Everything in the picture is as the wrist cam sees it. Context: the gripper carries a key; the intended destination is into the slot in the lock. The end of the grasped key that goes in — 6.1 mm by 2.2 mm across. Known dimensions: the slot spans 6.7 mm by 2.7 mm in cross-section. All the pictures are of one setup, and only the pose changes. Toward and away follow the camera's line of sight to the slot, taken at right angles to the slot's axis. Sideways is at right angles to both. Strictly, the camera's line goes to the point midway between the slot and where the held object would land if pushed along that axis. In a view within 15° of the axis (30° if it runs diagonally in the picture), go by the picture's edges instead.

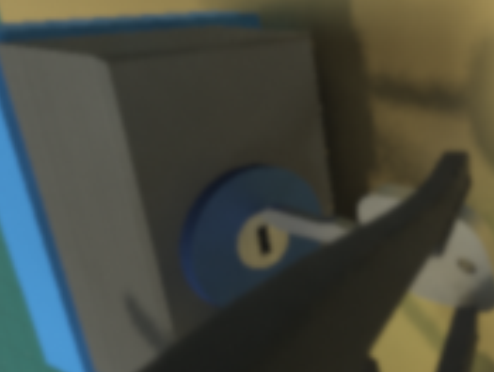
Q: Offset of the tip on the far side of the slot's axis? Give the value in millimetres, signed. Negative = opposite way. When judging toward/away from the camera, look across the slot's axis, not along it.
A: -2.1
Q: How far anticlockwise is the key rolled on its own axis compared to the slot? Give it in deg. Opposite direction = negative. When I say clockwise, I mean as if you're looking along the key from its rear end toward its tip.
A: 22
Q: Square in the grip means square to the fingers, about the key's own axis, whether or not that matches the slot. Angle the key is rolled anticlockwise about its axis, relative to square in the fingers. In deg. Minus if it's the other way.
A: 22
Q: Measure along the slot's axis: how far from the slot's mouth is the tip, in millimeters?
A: 0.2 mm

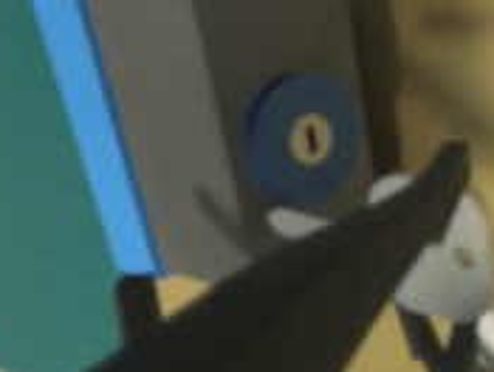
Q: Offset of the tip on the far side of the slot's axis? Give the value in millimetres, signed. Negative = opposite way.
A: -15.3
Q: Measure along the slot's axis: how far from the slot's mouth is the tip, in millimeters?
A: 9.6 mm

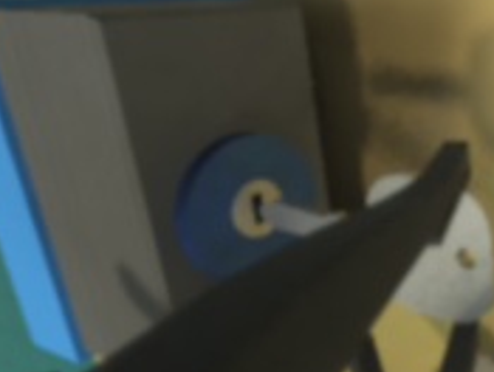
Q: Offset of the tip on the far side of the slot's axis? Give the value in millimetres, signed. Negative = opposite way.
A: 0.0
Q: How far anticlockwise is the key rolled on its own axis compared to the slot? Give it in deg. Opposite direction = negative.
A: 0
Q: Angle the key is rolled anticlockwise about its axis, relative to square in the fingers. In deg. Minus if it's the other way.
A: 0
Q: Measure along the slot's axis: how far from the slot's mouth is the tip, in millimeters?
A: 1.8 mm

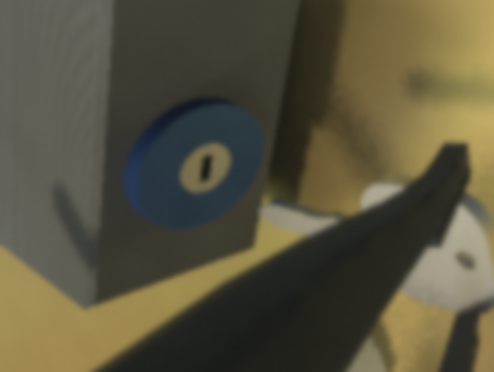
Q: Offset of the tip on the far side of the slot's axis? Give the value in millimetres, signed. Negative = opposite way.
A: -4.5
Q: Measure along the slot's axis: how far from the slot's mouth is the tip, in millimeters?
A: 21.9 mm

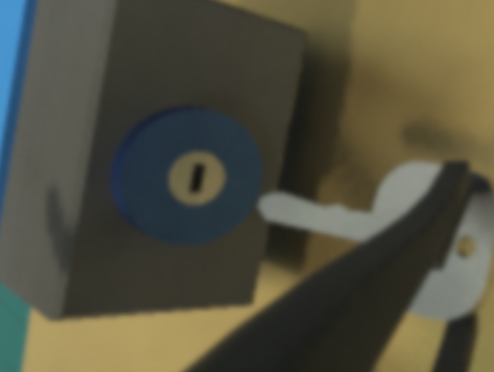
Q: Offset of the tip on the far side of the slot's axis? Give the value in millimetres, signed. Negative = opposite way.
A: 1.3
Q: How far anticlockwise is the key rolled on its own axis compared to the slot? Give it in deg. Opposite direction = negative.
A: -6
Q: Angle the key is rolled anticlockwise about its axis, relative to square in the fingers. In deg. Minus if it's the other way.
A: -27
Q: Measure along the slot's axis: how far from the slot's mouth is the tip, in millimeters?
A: 23.5 mm

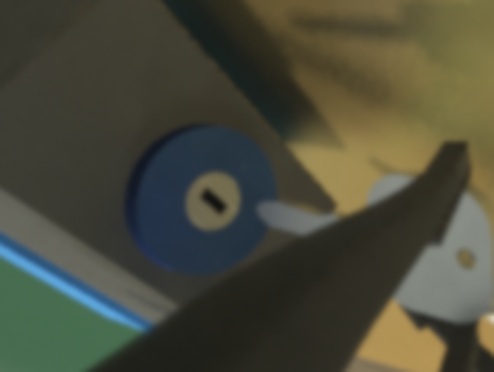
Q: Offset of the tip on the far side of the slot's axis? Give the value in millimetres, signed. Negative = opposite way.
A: 3.6
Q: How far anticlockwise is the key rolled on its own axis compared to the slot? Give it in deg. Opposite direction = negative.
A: -34
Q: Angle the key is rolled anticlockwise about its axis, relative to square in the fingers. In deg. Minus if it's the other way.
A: 0
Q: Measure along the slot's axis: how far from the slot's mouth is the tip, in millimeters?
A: 9.7 mm
